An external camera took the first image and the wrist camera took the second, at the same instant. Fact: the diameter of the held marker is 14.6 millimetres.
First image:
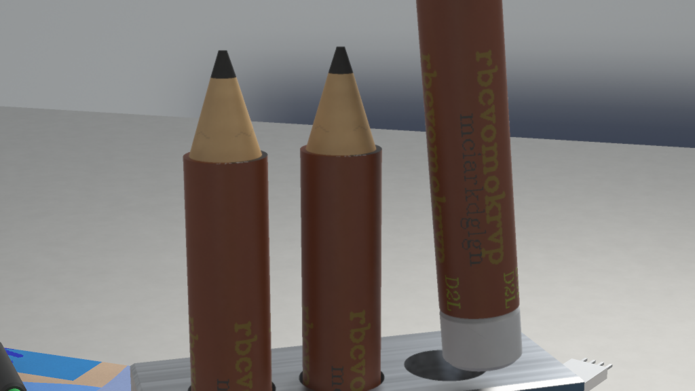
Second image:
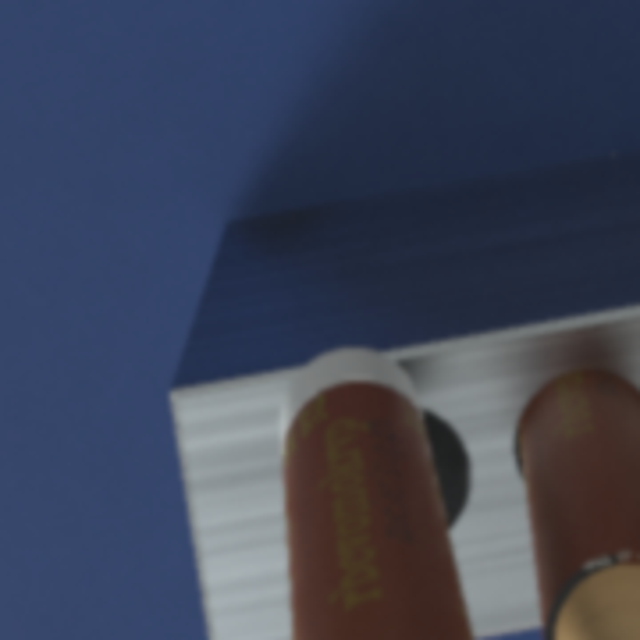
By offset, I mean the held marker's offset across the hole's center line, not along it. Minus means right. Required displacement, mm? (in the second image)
-5.5 mm
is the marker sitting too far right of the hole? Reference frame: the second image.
no
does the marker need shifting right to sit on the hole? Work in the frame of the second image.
yes
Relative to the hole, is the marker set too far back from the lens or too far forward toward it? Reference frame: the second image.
Too far forward toward the lens, 8.5 mm.
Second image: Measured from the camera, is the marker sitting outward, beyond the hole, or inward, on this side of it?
Inward
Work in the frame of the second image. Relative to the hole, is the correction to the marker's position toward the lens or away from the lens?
Away from the lens
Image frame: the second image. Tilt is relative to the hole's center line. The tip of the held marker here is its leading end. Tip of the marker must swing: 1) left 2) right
2
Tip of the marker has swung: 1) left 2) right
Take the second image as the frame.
1
